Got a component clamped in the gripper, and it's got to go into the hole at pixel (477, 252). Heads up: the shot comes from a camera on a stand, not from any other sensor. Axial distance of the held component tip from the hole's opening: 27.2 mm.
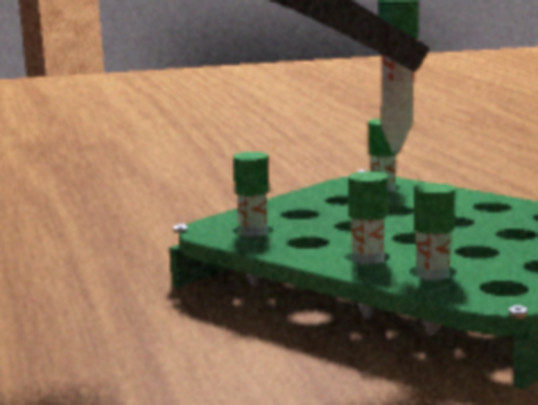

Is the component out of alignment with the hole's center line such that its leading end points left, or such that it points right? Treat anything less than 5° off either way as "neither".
neither
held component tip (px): [396, 151]
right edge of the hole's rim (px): [499, 252]
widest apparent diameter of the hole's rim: 45 px
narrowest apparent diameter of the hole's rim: 13 px
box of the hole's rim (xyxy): [454, 245, 499, 259]
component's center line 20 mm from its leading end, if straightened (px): [397, 74]
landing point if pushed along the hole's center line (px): [395, 251]
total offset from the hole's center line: 22 mm
